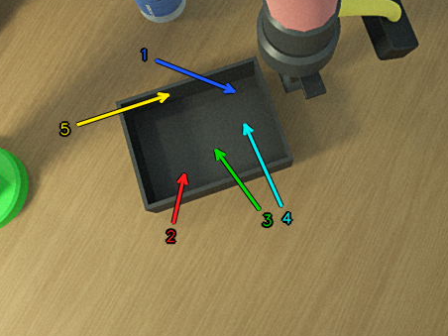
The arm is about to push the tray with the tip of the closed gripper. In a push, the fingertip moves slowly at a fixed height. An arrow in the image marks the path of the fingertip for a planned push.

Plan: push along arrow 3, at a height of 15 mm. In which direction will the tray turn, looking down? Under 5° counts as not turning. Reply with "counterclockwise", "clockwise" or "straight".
straight
